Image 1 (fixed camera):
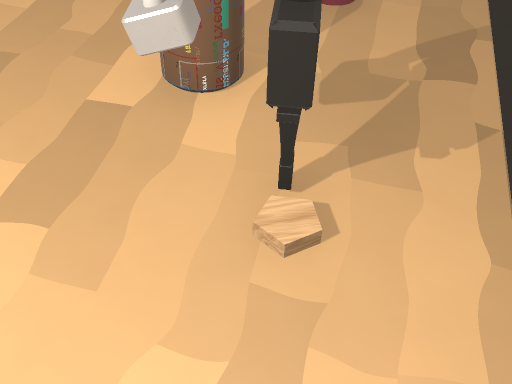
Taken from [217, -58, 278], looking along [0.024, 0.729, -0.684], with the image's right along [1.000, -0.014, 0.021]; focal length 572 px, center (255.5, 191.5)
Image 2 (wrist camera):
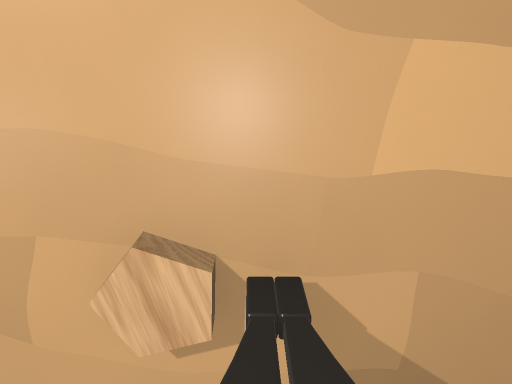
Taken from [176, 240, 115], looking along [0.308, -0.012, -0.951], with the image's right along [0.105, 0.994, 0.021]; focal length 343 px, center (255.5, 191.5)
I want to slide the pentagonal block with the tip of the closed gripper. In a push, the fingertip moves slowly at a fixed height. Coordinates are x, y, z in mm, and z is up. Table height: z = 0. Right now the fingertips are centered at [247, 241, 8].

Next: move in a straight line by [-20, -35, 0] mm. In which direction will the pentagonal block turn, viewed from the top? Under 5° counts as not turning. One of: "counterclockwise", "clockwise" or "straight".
counterclockwise

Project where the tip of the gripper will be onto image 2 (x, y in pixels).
[165, 247]
